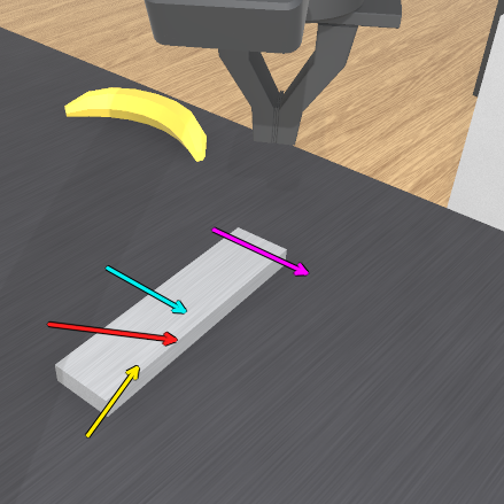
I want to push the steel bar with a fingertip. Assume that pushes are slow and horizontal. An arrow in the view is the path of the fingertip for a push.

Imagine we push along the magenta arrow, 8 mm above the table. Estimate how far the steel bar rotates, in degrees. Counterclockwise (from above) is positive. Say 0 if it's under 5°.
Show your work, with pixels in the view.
The push goes from (213, 229) to (306, 272).
In the view, it goes mostly right.
The center of mass is at (181, 309).
The push's line passes above the center of mass.
Pushing right, above the center of mass, turns it clockwise.
Answer: -34
